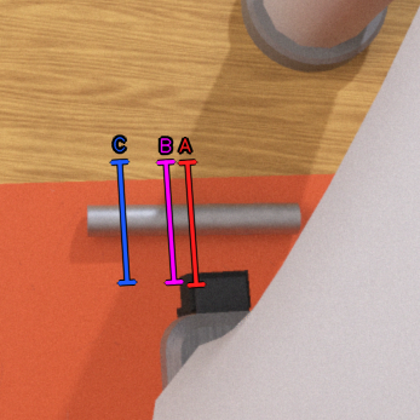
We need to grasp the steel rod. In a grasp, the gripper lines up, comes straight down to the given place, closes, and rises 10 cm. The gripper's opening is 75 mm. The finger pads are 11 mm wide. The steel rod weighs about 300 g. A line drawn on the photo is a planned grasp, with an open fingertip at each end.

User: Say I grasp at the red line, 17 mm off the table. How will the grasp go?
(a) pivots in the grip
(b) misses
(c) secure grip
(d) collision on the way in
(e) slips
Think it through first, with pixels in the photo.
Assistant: Open fingertips: [187, 162] and [196, 284]
Way in: clear.
The fingers overlap it by 2 mm from their tips.
They meet a corner or a slope.
That's too steep for friction to hold.
Answer: e
